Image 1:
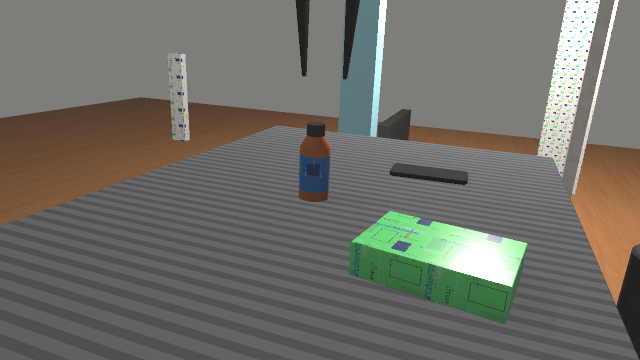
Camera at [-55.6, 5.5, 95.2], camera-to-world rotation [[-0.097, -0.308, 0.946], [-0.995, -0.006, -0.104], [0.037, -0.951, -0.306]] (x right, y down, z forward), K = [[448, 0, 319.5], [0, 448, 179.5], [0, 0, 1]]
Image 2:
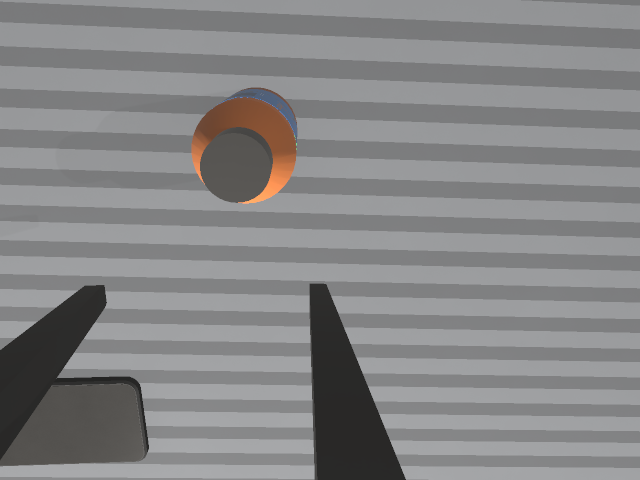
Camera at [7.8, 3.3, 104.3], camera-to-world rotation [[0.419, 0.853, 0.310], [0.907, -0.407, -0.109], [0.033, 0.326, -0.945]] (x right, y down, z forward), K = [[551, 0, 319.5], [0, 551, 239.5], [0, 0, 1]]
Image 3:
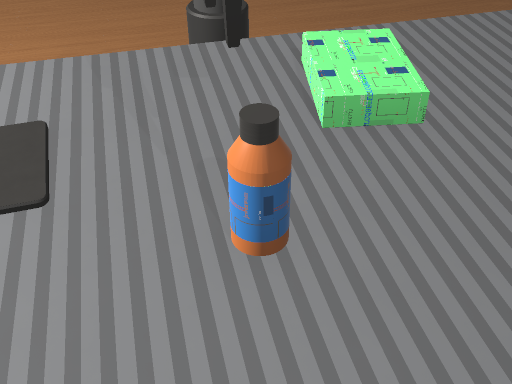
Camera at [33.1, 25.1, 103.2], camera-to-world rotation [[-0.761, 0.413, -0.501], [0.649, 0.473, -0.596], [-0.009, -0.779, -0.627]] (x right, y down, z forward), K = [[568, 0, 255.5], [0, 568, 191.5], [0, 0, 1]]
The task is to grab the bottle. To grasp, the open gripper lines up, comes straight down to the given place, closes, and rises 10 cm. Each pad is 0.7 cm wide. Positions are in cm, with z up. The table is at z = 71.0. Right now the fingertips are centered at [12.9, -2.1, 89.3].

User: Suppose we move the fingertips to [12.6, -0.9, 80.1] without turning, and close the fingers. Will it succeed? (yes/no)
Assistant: no

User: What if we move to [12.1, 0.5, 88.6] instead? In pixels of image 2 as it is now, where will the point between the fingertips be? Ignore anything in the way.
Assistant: [276, 230]

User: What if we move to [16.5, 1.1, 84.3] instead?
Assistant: [342, 283]

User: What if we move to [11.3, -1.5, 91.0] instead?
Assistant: [189, 263]

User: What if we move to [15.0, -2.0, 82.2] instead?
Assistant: [261, 265]
